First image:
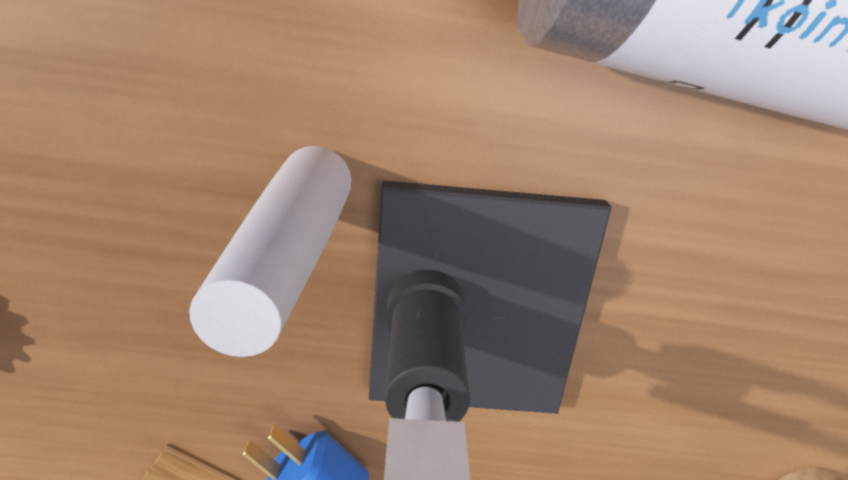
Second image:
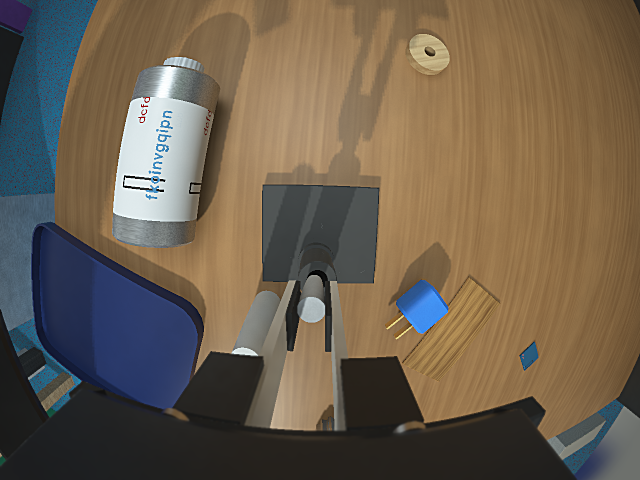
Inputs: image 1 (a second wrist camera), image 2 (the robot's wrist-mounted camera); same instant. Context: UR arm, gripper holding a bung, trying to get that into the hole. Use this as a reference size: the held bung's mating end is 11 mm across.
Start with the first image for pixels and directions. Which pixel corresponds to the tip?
(425, 401)
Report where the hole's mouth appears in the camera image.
(427, 401)
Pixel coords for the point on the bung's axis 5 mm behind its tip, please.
(425, 415)
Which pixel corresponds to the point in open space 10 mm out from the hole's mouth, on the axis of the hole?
(427, 431)
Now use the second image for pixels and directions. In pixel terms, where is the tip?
(314, 282)
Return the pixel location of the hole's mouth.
(317, 280)
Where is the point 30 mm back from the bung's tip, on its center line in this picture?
(311, 304)
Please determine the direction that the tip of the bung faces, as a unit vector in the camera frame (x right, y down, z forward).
[0.01, -0.16, 0.99]
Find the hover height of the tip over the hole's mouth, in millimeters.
1.7 mm
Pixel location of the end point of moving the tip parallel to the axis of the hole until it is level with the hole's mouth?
(314, 281)
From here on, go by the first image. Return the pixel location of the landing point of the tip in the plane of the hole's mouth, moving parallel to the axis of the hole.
(425, 396)
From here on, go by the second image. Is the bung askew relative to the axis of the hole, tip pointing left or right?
Right
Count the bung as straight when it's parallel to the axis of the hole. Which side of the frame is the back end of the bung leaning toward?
Left
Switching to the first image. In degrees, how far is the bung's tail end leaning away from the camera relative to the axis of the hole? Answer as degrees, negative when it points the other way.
-2
